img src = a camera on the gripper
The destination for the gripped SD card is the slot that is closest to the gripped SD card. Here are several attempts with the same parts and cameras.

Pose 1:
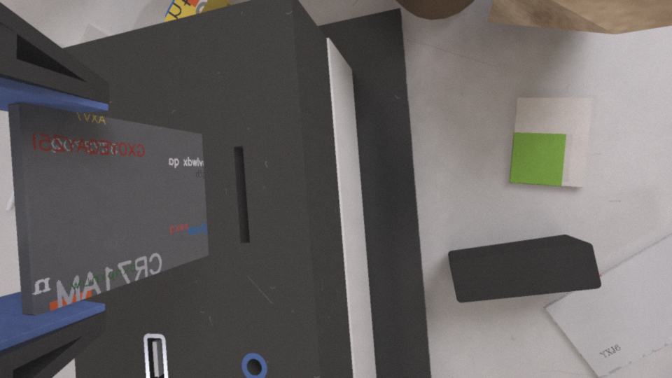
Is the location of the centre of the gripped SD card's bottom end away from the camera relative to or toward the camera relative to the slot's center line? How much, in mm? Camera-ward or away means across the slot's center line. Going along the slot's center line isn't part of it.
Toward, 2 mm
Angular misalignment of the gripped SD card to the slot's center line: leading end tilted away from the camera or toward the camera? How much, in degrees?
0°
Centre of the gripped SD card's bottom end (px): (201, 195)
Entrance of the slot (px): (241, 194)
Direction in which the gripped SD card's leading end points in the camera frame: [0.27, -0.04, 0.96]

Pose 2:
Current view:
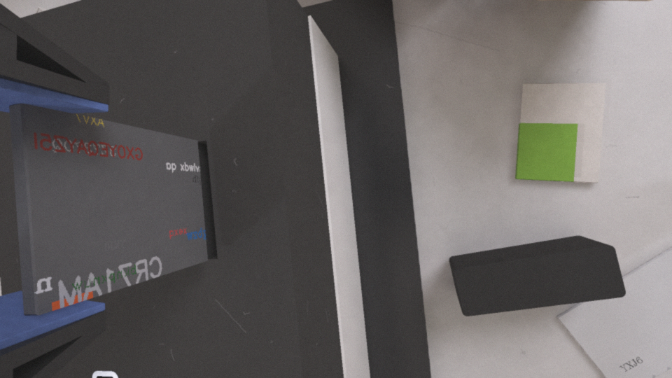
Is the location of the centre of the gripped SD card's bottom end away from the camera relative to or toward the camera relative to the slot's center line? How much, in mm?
0 mm
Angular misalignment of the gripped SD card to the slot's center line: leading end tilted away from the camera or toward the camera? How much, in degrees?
0°
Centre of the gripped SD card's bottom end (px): (198, 200)
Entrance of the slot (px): (206, 200)
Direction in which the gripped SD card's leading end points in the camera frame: [0.24, 0.00, 0.97]

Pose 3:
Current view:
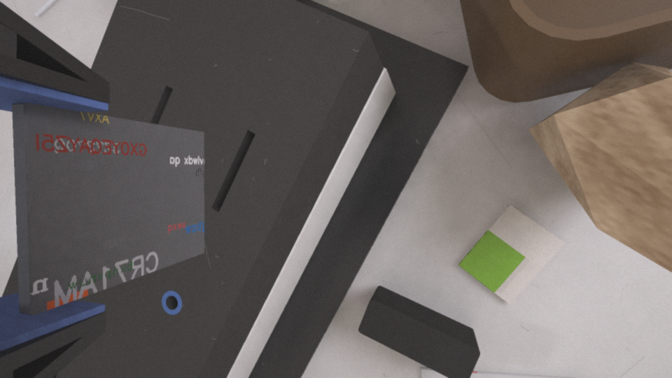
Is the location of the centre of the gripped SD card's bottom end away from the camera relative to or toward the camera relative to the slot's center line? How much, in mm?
Toward, 9 mm
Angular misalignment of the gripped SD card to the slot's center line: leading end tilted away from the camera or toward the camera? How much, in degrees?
0°
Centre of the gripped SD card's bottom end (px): (200, 192)
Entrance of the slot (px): (233, 171)
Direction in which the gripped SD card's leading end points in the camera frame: [0.26, -0.05, 0.96]

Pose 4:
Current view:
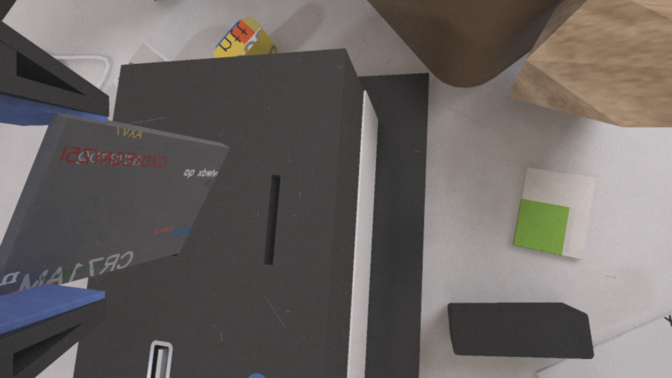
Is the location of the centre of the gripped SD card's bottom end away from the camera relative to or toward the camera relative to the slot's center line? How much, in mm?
Away, 3 mm
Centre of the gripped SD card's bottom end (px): (200, 199)
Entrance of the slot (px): (272, 219)
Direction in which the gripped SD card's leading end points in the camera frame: [0.26, -0.01, 0.97]

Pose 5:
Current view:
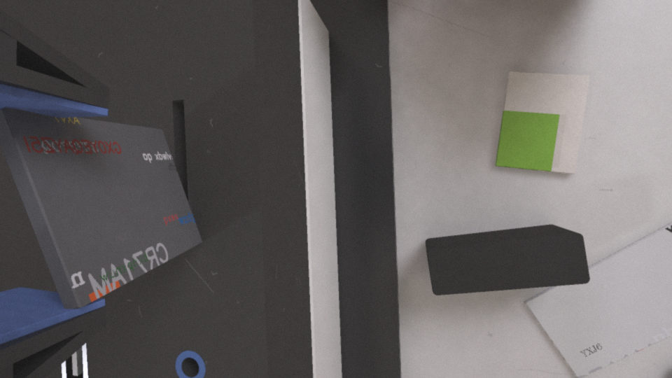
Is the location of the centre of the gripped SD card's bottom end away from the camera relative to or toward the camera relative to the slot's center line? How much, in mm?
Toward, 1 mm
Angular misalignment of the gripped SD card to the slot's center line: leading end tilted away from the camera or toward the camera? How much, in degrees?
Away, 9°
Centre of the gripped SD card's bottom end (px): (178, 187)
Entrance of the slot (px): (180, 159)
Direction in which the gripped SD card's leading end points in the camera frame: [0.07, -0.09, 0.99]

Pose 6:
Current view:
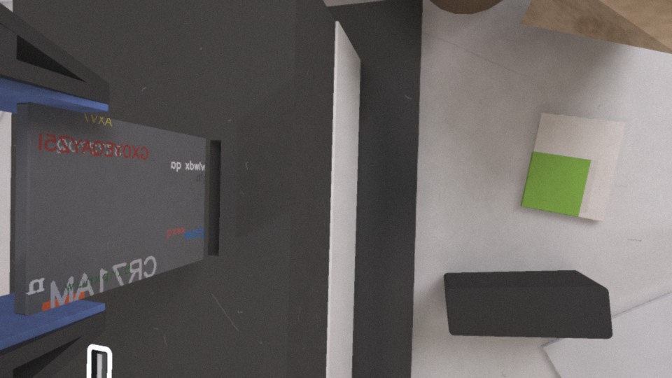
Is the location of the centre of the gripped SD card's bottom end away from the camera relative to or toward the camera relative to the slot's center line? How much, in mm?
0 mm
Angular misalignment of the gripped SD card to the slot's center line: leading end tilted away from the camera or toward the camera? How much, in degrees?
0°
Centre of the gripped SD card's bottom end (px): (200, 198)
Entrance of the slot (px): (214, 198)
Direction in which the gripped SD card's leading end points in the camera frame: [0.26, -0.01, 0.97]

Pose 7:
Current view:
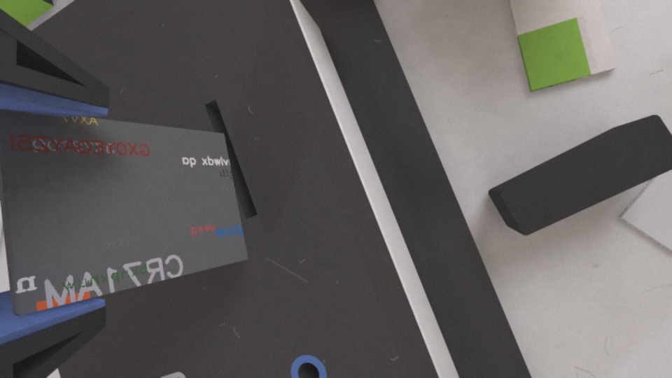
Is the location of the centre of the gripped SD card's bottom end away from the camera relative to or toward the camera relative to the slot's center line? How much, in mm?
Toward, 3 mm
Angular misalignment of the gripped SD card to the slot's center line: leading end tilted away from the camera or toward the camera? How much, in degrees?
Toward, 20°
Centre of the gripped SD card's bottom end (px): (233, 196)
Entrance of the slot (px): (230, 158)
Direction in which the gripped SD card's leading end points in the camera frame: [0.58, -0.03, 0.82]

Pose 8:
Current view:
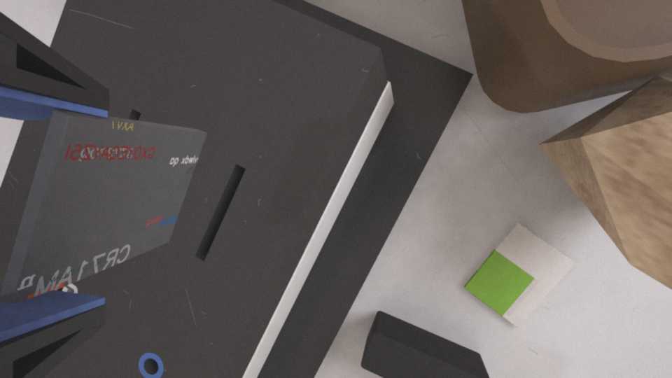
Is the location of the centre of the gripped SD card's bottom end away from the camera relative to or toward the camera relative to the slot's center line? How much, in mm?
0 mm
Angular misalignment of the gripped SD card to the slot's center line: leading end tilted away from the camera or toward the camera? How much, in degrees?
Away, 4°
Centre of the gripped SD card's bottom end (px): (183, 186)
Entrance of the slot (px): (219, 213)
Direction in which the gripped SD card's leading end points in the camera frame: [0.11, -0.10, 0.99]
